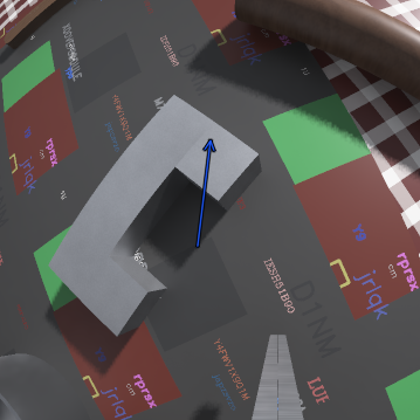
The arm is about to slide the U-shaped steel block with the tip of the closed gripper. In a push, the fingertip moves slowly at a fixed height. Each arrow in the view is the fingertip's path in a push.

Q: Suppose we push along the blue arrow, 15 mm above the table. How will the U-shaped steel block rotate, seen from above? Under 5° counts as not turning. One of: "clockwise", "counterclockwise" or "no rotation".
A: counterclockwise
